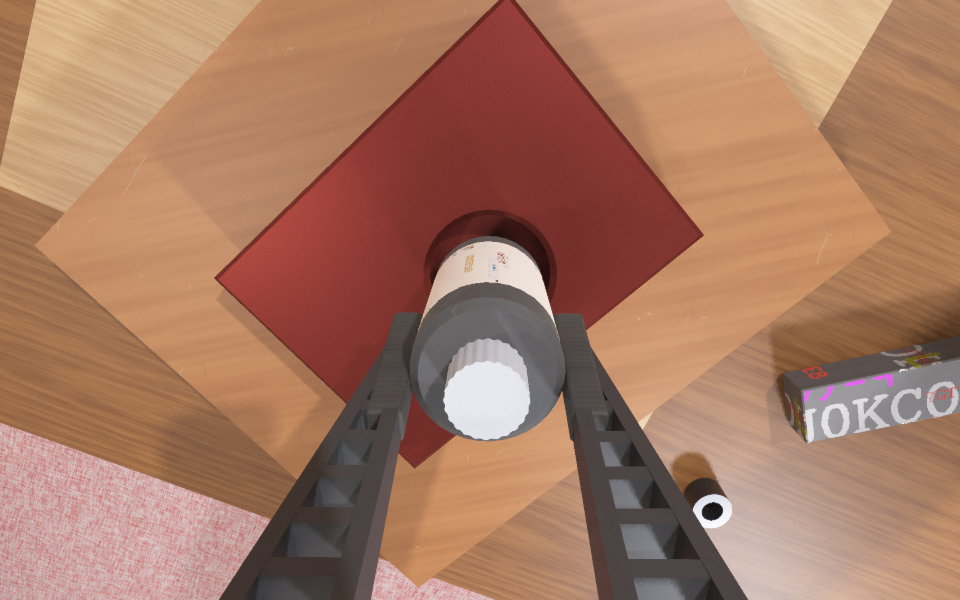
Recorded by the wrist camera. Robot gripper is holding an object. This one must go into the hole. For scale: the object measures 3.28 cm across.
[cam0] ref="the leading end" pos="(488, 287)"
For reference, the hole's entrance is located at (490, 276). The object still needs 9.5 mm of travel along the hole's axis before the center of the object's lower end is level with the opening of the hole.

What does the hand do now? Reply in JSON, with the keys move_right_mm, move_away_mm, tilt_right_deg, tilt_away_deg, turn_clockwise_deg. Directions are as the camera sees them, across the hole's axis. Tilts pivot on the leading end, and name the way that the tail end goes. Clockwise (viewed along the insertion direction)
{"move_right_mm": 0.3, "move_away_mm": -1.0, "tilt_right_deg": 0, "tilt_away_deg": 0, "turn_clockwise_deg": 0}

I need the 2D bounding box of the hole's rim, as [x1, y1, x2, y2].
[429, 216, 550, 333]

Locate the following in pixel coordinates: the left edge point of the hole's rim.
(429, 275)

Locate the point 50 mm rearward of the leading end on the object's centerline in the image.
(487, 346)

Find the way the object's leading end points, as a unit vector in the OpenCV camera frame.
[0.00, -0.30, 0.96]

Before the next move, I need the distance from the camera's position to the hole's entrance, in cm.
20.5 cm

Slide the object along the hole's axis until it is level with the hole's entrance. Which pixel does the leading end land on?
(489, 279)

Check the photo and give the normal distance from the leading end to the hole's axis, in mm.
1.0 mm
